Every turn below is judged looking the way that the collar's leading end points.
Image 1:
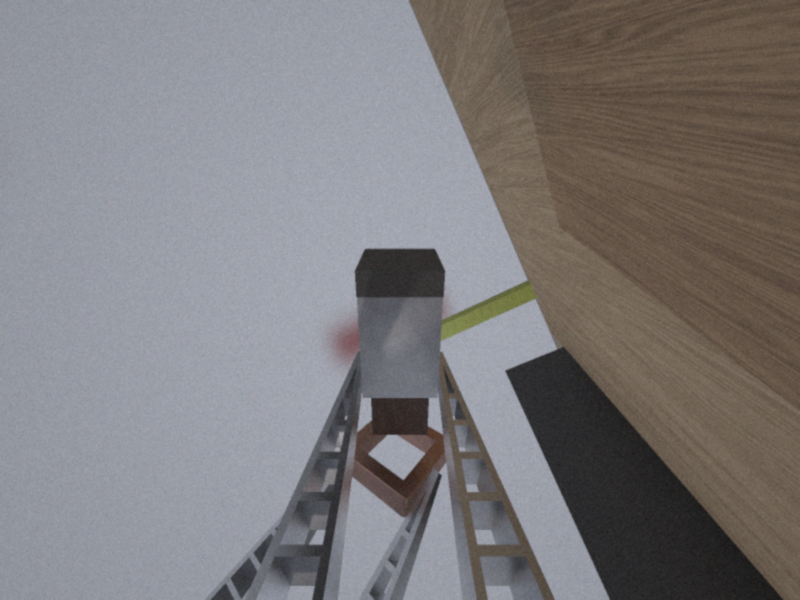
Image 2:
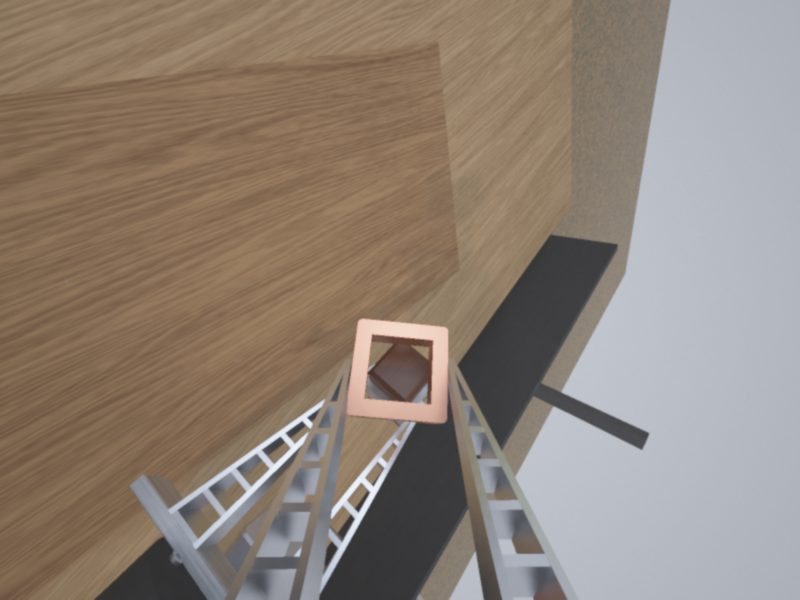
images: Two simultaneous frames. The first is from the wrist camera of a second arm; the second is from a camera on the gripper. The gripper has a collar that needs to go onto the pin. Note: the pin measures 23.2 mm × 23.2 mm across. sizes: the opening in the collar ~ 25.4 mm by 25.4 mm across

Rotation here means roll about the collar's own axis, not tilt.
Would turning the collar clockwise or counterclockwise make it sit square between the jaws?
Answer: Counterclockwise
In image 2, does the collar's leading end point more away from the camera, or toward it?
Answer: Away
